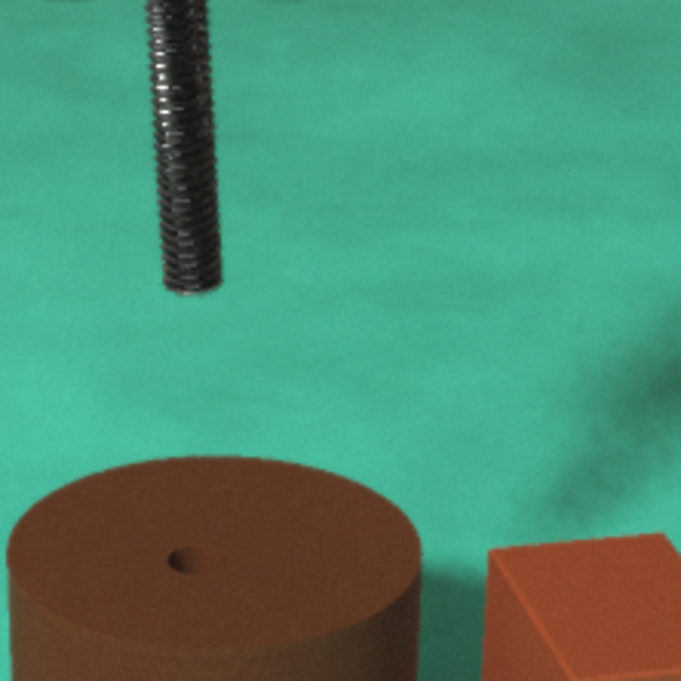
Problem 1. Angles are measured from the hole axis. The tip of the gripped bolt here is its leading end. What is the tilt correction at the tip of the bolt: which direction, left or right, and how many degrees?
Left, 3°
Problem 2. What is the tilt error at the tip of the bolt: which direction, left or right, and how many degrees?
Right, 3°
